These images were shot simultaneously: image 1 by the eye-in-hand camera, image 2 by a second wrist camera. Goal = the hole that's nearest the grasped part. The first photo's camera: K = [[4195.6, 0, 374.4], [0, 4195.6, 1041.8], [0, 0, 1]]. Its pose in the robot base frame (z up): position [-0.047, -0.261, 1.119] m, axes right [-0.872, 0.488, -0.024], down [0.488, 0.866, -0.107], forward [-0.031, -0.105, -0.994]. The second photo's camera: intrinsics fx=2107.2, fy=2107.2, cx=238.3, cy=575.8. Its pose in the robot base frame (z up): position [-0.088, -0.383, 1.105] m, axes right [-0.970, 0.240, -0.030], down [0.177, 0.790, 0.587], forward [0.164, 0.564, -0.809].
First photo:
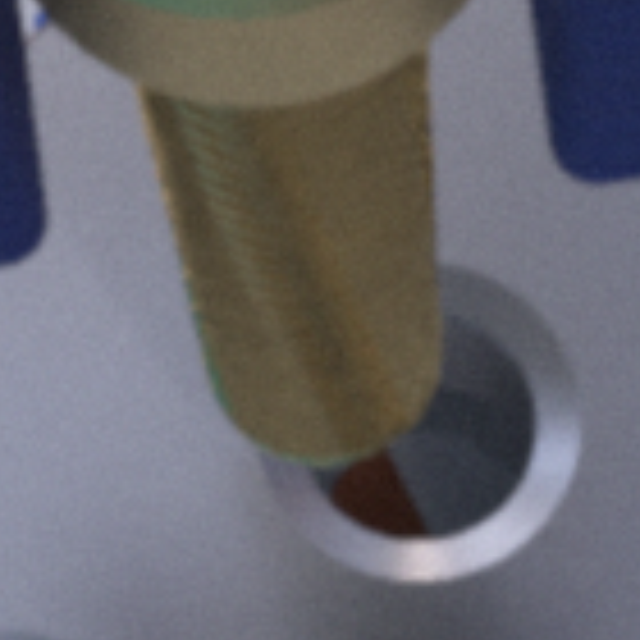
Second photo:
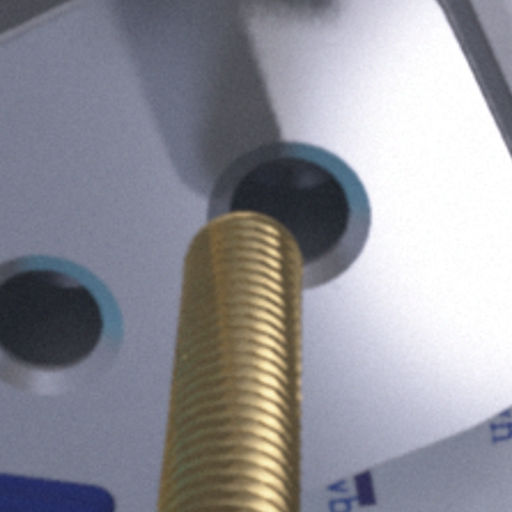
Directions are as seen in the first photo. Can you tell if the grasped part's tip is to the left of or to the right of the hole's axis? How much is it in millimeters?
left, 3.8 mm

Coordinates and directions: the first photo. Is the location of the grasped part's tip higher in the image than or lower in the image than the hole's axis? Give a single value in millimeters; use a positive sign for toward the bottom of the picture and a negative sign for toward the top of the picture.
-0.1

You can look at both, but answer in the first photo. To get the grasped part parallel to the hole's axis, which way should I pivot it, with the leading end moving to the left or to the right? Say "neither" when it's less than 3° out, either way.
neither
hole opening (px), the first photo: (418, 420)
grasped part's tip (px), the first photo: (322, 354)
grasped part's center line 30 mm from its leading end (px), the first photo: (290, 118)
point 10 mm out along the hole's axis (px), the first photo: (414, 359)
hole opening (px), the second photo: (289, 218)
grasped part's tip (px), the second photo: (243, 263)
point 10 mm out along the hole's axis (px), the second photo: (288, 272)
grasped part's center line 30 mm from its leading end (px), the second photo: (231, 461)
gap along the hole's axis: 10.6 mm
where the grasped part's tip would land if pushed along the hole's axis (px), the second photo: (247, 206)
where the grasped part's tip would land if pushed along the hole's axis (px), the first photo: (331, 419)
